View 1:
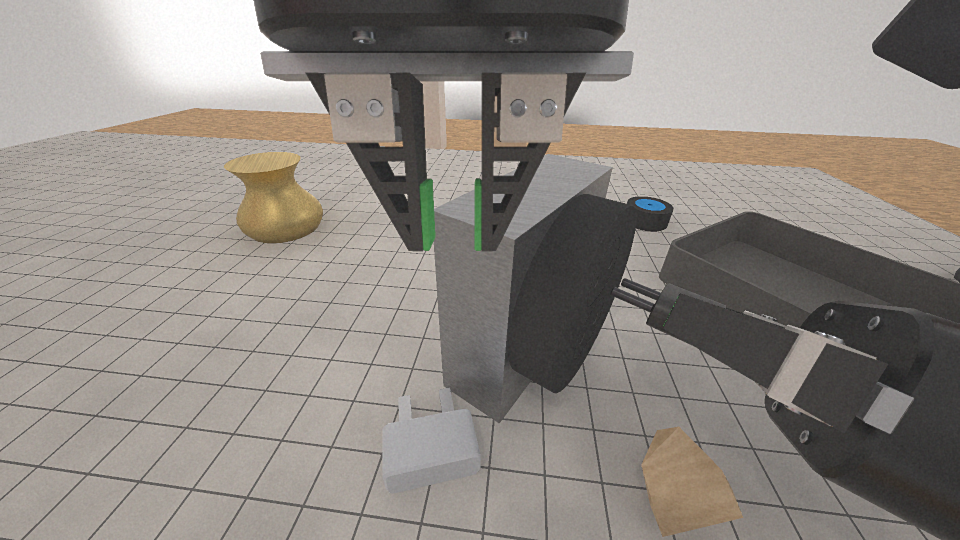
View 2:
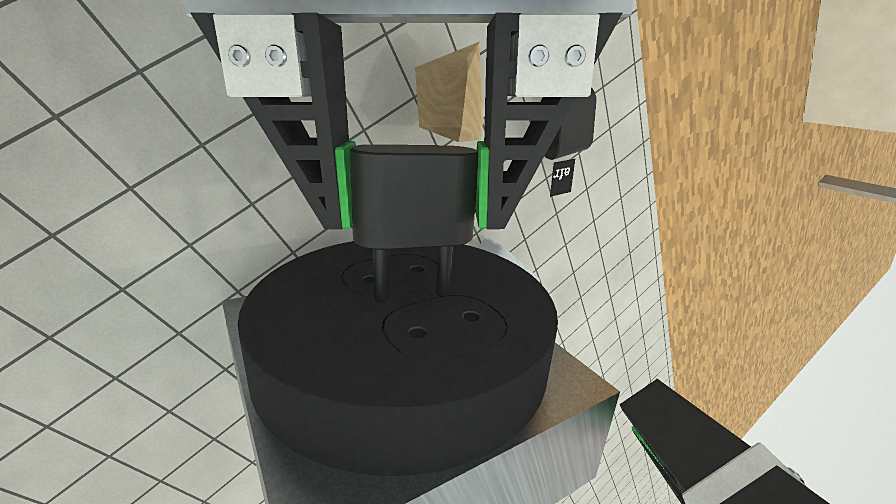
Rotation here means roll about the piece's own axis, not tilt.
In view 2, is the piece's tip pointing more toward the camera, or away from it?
Away
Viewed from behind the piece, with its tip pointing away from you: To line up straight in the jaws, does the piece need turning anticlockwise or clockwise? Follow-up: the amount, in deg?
Clockwise, 15.8 degrees
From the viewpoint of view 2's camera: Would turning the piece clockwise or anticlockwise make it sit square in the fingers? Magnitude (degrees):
Clockwise, 15.8 degrees
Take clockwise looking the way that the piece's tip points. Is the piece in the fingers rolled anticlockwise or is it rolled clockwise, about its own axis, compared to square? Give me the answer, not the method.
Anticlockwise
